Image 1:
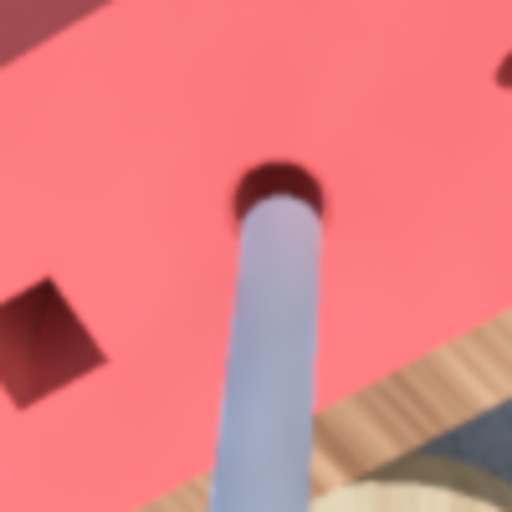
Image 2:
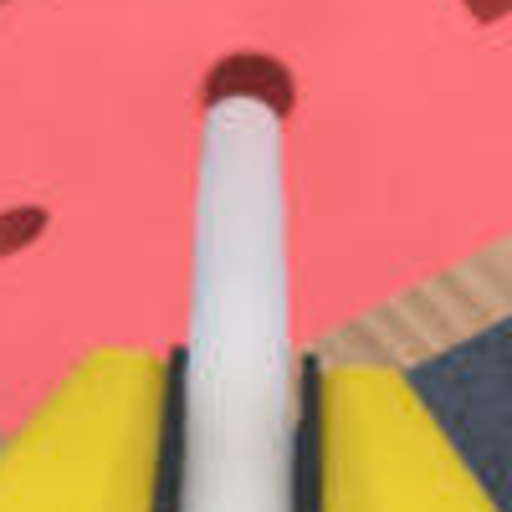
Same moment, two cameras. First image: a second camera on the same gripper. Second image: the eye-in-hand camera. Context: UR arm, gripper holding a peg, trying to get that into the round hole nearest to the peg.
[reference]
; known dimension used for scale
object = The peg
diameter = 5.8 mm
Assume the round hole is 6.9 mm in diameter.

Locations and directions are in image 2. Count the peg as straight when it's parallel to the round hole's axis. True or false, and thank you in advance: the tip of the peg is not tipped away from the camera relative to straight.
False

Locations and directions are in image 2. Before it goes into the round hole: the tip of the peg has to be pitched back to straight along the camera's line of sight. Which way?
Toward the lens

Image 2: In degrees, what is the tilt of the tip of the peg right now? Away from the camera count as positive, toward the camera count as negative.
+4°
